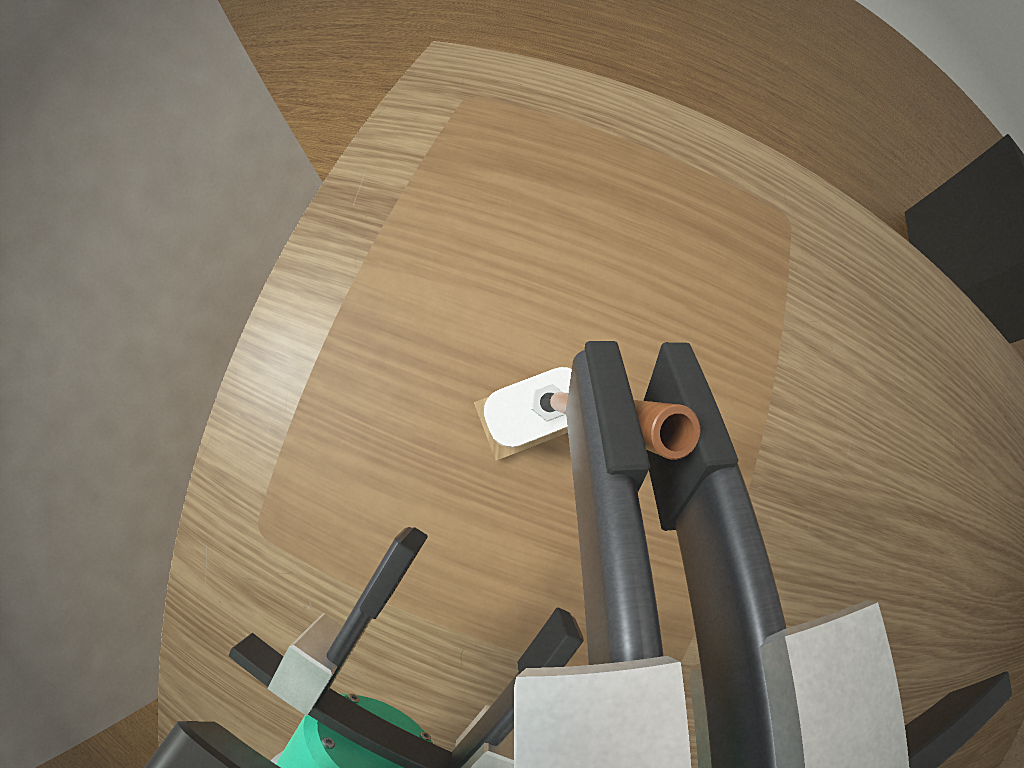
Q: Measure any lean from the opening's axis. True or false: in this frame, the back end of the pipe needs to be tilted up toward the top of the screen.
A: True
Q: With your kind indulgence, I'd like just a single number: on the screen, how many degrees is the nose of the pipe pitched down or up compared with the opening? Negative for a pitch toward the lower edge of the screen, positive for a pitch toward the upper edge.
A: +10°
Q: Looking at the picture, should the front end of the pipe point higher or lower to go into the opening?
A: lower
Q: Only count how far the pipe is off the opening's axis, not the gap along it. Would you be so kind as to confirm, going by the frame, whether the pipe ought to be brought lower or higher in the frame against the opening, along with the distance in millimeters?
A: Higher, 3.6 mm
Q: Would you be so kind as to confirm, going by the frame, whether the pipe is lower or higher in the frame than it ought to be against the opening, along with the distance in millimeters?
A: Lower, 3.6 mm
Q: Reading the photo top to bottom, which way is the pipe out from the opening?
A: Toward the bottom
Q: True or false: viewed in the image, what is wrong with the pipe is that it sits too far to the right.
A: True
